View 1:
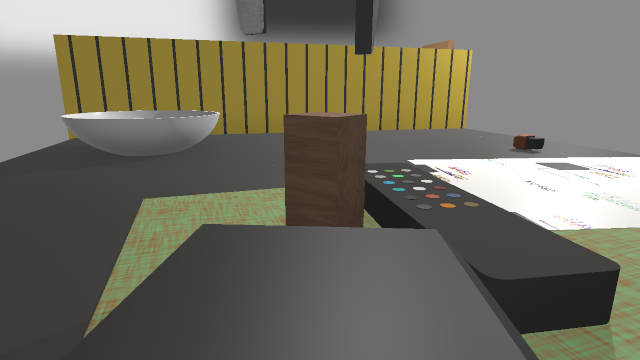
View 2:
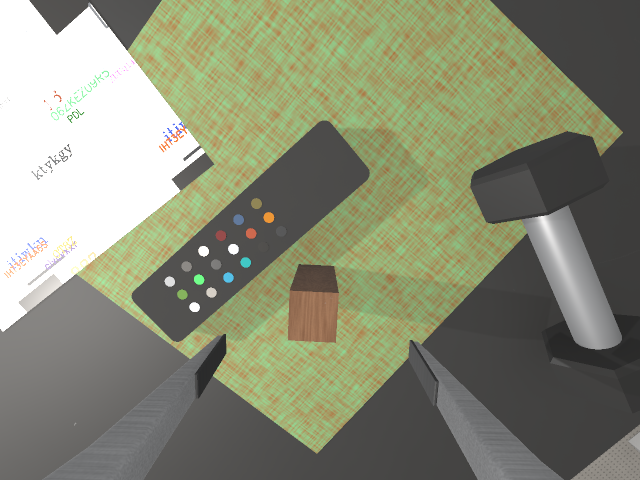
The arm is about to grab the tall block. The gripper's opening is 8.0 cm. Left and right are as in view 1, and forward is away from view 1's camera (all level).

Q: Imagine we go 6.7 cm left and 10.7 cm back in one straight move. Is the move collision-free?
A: Yes
